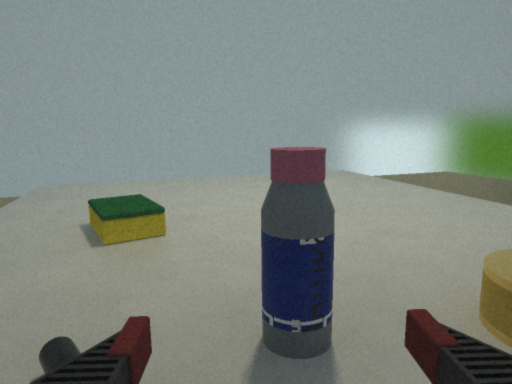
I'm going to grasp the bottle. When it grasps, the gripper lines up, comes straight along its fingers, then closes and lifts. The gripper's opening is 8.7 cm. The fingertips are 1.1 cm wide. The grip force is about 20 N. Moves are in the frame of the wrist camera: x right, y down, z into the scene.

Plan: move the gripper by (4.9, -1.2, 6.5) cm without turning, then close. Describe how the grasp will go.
A finger hits the bottle on the way in.

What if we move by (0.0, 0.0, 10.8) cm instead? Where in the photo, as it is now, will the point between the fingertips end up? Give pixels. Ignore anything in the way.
(268, 266)

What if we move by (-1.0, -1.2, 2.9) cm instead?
(250, 275)
